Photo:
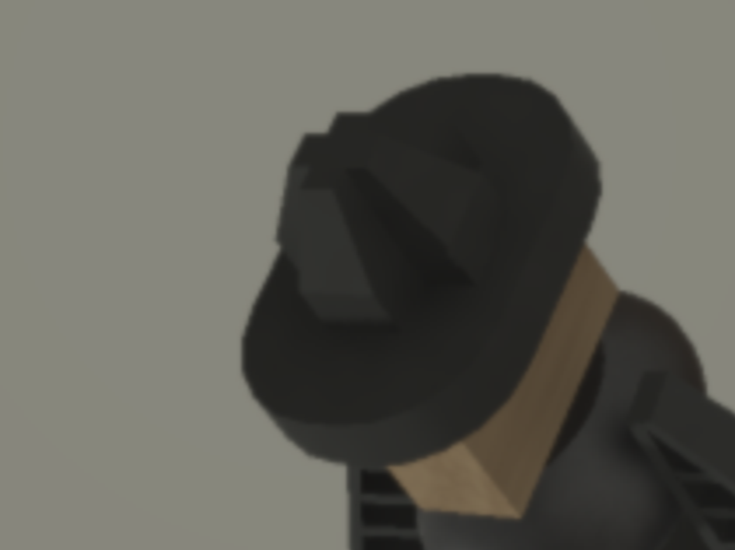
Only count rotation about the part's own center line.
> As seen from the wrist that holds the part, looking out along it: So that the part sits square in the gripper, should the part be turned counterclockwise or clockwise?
clockwise
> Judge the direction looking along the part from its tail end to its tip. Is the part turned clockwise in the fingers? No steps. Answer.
no
